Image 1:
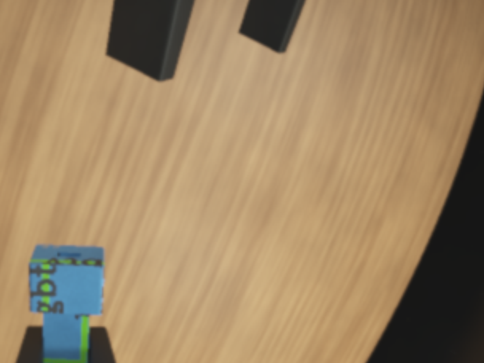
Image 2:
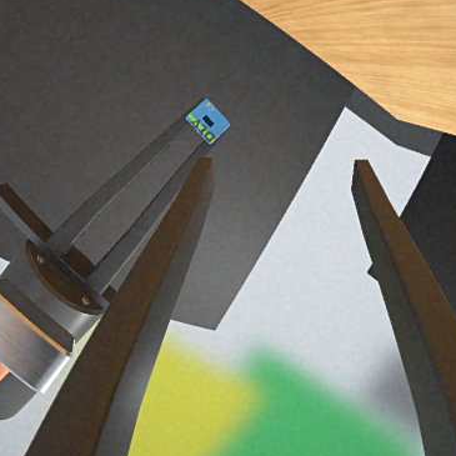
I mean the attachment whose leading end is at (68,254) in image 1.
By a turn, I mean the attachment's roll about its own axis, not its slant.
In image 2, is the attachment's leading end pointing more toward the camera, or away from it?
toward
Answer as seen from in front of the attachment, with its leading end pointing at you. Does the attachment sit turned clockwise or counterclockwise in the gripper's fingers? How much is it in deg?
clockwise, 3°
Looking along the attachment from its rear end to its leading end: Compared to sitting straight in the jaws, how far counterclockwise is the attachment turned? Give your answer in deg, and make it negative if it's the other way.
3
